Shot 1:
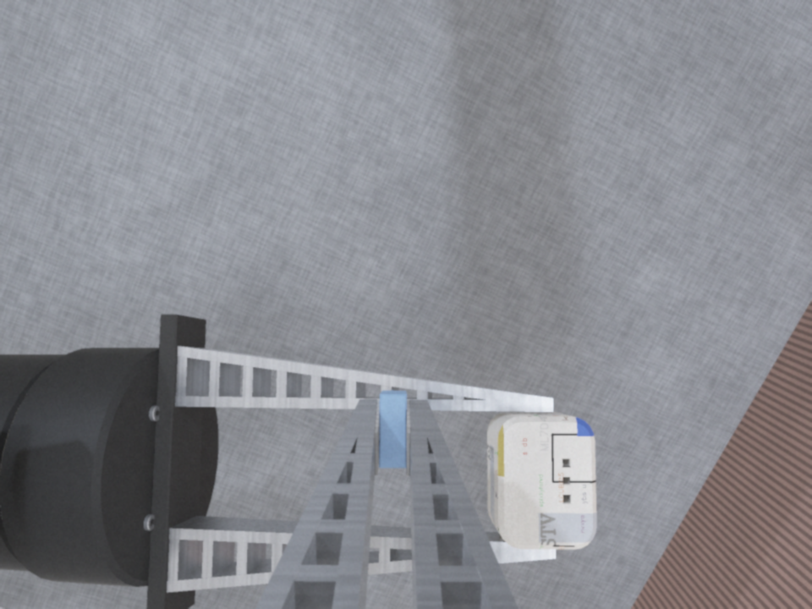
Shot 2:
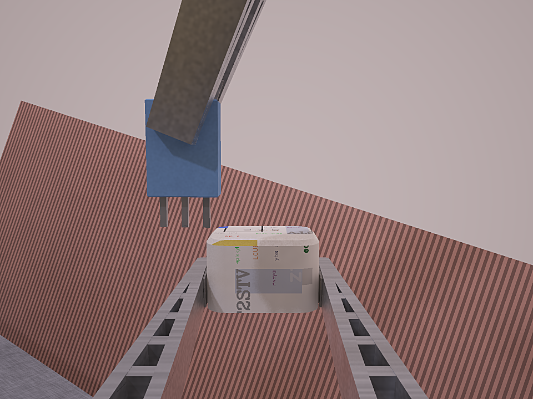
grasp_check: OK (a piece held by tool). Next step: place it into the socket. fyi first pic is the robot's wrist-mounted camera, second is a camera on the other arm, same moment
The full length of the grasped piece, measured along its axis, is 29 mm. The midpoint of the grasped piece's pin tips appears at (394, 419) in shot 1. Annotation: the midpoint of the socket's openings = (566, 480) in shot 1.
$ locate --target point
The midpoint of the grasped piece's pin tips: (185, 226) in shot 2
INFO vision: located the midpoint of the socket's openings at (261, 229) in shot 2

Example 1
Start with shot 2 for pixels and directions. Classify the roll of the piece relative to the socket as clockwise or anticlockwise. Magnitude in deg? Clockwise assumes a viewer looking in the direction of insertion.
0 deg

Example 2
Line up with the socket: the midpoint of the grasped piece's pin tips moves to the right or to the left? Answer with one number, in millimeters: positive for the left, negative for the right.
-22

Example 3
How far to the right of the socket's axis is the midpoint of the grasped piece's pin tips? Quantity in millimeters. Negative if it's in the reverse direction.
-22

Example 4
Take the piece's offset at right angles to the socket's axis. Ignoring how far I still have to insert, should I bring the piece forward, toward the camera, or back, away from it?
I should bring it back.

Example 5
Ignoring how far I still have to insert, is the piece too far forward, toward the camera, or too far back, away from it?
It's too far forward.

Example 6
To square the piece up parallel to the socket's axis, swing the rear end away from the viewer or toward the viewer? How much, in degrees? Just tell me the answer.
0 deg
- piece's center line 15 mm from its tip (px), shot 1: (393, 425)
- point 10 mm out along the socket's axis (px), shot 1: (576, 487)
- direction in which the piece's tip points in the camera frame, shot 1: [-0.01, 0.10, 1.00]
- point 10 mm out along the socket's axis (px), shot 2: (261, 201)
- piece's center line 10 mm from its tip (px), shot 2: (185, 185)
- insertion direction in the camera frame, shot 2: [0.00, 0.99, 0.11]
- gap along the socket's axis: 10 mm
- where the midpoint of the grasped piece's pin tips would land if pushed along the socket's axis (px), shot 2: (186, 267)
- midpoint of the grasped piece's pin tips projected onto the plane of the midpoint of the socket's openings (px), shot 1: (394, 417)

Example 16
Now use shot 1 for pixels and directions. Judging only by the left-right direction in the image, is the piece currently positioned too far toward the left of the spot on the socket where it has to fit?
Yes

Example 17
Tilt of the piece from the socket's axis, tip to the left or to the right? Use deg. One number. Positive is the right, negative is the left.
0
